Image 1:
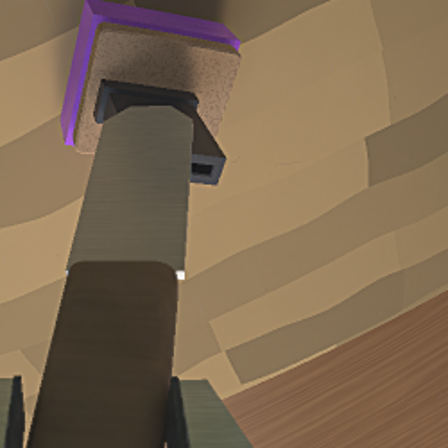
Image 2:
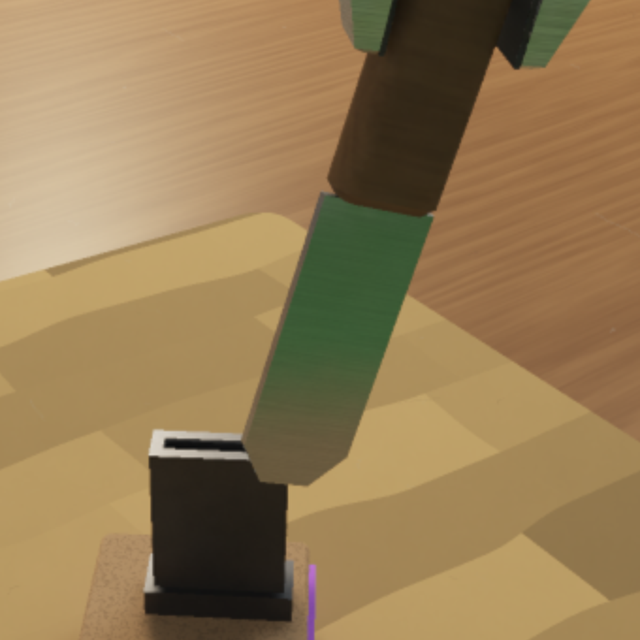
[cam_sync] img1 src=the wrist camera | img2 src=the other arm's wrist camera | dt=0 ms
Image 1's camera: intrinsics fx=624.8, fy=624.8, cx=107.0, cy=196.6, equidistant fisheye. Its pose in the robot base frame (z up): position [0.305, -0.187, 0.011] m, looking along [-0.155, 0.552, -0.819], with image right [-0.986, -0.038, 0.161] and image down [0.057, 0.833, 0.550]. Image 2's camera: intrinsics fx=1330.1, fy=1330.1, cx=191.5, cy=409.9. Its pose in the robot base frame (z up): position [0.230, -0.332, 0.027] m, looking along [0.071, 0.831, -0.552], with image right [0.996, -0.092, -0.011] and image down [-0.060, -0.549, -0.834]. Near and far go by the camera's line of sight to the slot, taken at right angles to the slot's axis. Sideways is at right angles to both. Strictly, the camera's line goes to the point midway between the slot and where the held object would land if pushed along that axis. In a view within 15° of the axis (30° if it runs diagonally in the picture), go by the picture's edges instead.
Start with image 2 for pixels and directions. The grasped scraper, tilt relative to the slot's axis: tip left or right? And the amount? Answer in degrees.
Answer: 16 degrees left

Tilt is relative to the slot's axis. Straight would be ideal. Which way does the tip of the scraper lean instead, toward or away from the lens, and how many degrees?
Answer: Toward the lens, 10°

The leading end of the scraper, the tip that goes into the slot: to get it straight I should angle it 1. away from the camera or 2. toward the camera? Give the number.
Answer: 1

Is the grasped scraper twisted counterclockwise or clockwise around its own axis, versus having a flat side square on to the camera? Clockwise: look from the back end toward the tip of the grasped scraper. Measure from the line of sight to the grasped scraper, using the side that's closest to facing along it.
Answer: counterclockwise

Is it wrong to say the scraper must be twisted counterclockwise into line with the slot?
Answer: Yes

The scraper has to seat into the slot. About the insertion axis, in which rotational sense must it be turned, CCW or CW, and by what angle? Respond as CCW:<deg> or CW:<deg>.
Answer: CW:20

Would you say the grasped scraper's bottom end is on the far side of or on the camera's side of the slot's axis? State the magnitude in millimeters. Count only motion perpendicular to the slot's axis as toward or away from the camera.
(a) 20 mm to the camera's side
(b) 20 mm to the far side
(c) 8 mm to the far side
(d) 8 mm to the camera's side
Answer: a

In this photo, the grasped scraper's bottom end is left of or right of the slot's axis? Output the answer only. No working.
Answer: right

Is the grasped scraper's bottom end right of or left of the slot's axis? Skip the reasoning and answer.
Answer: right

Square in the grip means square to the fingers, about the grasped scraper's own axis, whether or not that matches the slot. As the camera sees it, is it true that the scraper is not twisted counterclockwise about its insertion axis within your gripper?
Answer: No

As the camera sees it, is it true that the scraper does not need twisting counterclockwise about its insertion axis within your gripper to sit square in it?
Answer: Yes
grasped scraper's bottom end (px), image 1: (150, 108)
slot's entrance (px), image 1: (175, 166)
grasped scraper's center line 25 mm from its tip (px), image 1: (141, 164)
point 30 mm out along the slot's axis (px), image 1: (204, 226)
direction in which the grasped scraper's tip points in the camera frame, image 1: [0.13, -0.64, 0.76]
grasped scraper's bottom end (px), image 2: (283, 482)
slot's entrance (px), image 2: (220, 445)
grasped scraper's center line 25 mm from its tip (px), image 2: (320, 373)
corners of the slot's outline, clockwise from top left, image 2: (166, 438), (275, 443), (274, 452), (165, 447)
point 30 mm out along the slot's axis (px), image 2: (220, 326)
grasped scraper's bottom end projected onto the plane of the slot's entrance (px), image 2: (282, 503)
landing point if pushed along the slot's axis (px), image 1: (146, 99)
